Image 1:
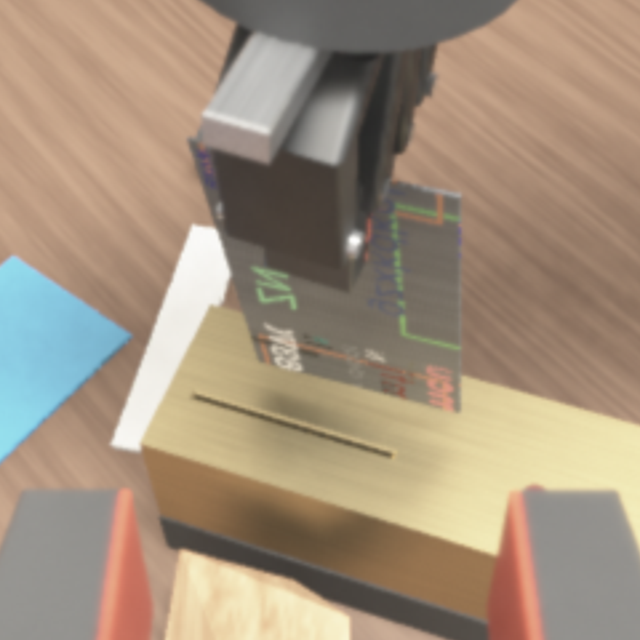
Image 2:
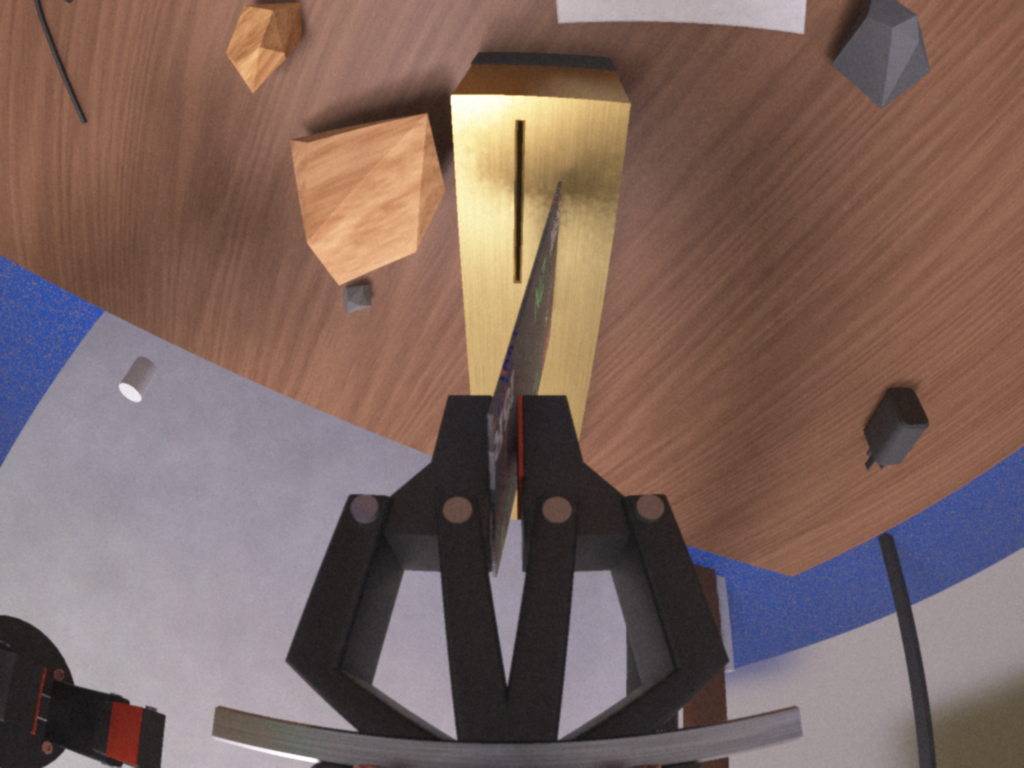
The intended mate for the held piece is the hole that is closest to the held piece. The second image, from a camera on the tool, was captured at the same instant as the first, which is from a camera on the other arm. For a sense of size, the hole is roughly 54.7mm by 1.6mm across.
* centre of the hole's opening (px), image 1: (291, 424)
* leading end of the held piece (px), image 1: (357, 386)
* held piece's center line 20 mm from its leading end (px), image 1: (350, 346)
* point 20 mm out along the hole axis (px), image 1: (288, 380)
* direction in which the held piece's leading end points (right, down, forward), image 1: [0.11, 0.42, 0.90]
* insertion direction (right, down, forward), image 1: [0.01, 0.50, 0.86]
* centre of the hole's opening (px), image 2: (518, 208)
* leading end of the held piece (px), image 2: (554, 264)
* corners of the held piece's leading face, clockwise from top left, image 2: (558, 185), (561, 185), (550, 331), (547, 331)
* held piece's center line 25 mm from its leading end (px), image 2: (542, 313)
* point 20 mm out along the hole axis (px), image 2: (514, 244)
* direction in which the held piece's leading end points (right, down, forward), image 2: [0.19, -0.68, 0.71]
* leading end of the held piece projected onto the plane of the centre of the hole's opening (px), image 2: (554, 249)
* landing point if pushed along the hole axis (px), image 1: (357, 403)
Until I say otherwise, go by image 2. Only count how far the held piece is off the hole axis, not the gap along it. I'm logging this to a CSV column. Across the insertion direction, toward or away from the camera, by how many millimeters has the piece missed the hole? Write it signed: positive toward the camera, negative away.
-13.7
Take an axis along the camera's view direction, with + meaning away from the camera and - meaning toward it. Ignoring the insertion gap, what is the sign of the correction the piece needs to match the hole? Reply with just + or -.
-
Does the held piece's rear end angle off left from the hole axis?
yes
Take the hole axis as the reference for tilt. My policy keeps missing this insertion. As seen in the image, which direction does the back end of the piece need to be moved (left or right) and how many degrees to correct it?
Right, 7 degrees
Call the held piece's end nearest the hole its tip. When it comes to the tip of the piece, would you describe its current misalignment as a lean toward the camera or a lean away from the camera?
Away
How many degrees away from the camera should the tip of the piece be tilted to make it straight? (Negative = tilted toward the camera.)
-3°
